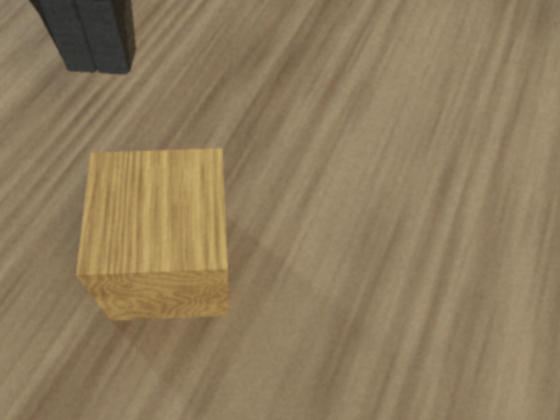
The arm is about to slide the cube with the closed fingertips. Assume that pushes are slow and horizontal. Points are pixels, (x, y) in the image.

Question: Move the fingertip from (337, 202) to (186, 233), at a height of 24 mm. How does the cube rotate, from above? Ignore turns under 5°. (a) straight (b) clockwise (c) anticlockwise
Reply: a
